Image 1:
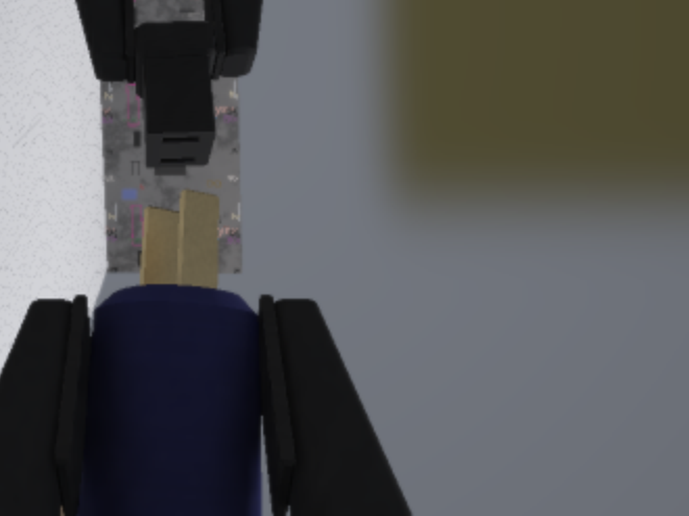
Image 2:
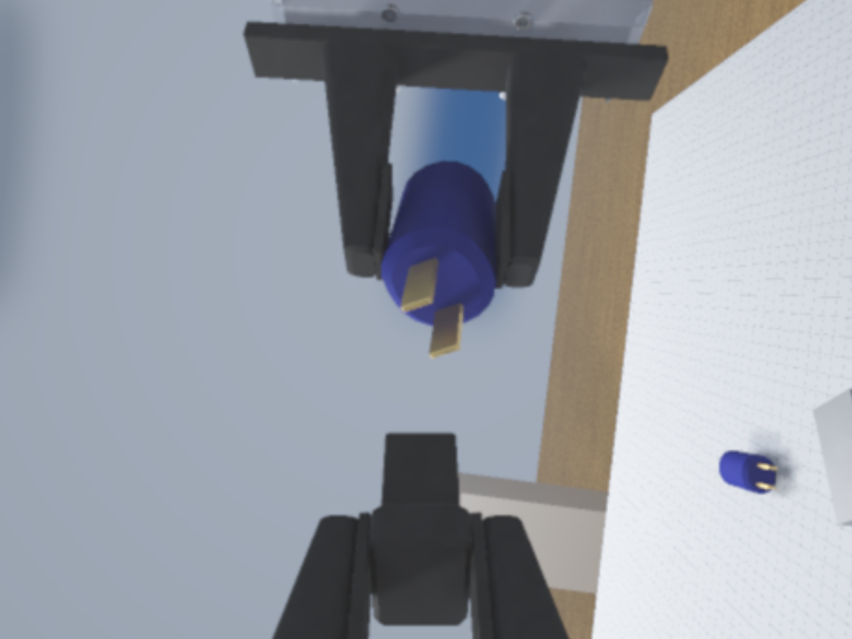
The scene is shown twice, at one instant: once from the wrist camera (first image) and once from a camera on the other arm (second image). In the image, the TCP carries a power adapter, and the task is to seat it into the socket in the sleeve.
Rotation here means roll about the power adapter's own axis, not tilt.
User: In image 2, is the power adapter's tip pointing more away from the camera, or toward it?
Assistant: Toward

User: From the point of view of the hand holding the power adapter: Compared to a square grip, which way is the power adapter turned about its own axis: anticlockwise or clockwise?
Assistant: Clockwise

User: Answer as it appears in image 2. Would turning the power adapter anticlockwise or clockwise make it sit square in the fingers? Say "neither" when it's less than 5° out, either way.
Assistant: Clockwise

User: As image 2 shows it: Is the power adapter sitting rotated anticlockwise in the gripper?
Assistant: Yes
